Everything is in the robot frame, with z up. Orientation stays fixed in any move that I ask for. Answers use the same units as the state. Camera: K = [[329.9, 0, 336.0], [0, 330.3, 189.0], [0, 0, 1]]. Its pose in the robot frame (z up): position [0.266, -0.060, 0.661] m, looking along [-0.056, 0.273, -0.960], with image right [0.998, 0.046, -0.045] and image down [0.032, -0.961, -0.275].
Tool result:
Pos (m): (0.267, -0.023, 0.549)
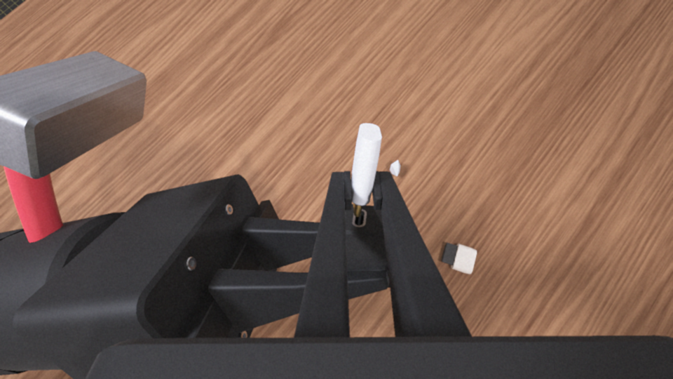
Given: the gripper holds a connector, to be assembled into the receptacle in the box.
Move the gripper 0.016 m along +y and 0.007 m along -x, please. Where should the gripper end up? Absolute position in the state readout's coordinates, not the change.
(0.260, -0.007, 0.549)
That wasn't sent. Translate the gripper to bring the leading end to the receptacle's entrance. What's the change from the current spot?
(0.001, -0.003, -0.001)
